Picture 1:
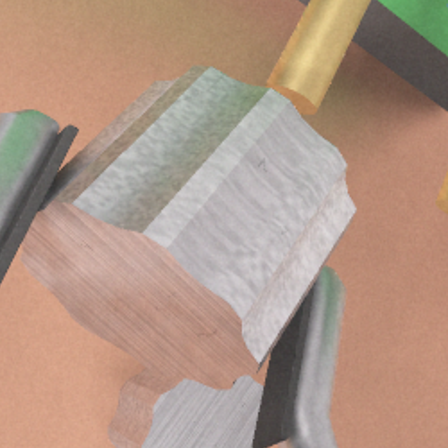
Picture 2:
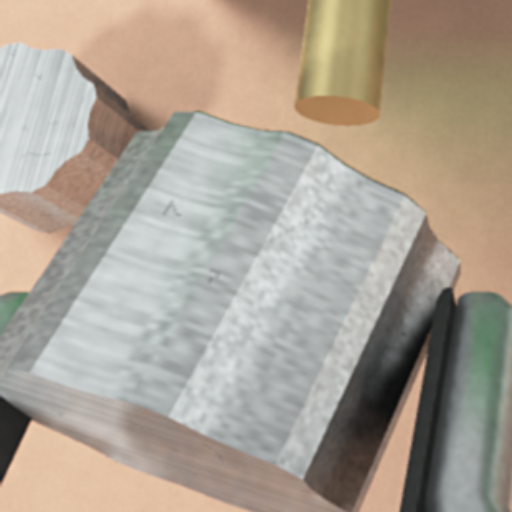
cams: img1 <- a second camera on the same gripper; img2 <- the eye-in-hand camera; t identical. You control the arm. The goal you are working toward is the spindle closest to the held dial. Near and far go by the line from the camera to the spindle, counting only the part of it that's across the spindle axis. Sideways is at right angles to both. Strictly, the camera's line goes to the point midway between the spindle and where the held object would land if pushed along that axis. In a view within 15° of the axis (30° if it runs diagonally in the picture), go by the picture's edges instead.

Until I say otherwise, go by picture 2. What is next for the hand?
Tilt the held dial's tail end 19° right and 7° away from the camera, pivoting on its leading end. Shift the held dial 2.0 mm right and 0.8 mm away from the camera. Then guide it straight on.
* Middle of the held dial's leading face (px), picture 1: (250, 159)
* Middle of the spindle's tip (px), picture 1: (290, 100)
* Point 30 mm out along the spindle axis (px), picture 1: (175, 325)
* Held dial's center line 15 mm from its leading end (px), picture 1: (173, 254)
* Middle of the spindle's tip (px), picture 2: (337, 111)
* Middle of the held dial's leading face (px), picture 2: (301, 212)
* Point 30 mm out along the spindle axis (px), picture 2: (297, 461)
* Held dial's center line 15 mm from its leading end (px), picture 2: (214, 375)
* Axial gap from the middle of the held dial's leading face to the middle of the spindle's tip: 9.8 mm
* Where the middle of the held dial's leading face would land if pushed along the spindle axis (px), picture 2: (315, 105)
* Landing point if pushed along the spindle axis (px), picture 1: (285, 92)
